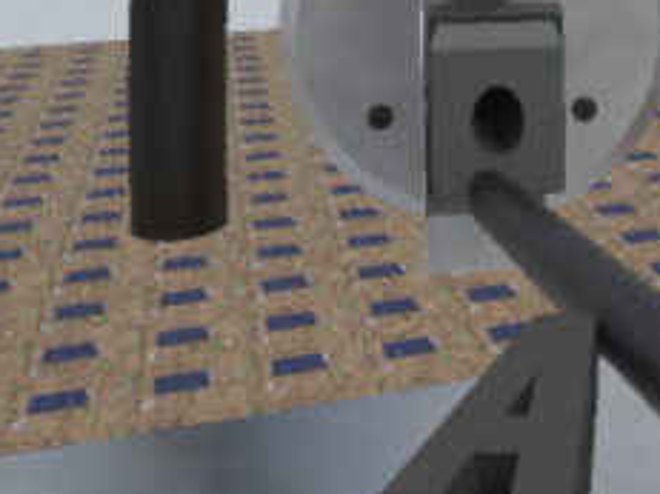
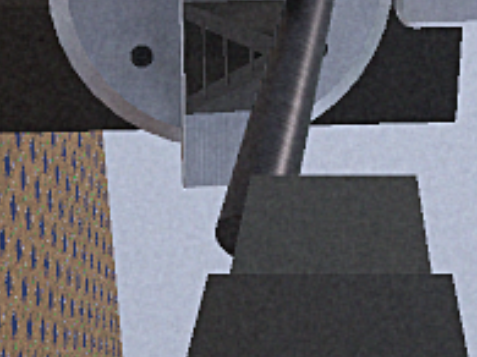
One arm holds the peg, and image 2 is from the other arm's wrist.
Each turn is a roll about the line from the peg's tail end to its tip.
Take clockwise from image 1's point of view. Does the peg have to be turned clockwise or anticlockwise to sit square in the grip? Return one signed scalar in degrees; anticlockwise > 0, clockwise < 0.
-28

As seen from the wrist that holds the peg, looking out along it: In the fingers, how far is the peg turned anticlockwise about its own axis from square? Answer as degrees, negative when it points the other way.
28
